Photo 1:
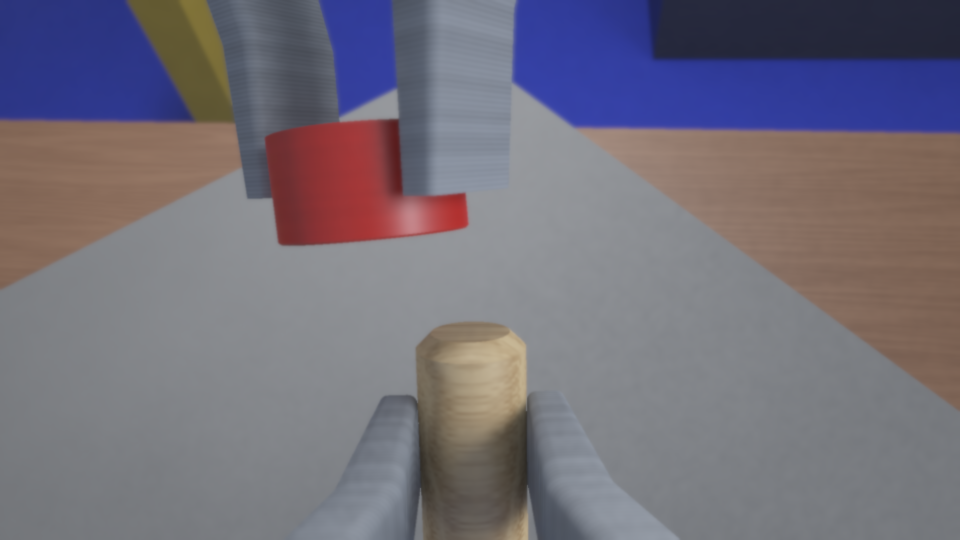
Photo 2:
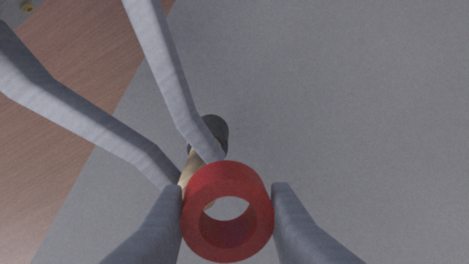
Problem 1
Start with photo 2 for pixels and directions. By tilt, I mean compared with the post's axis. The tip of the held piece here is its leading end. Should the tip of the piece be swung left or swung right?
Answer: It should be swung right.
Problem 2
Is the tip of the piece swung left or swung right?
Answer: It's swung left.
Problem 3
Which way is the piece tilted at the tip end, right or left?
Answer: Left
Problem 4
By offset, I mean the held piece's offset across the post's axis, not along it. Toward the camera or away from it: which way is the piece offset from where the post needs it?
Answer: Toward
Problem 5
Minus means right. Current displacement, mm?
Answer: -9.0 mm
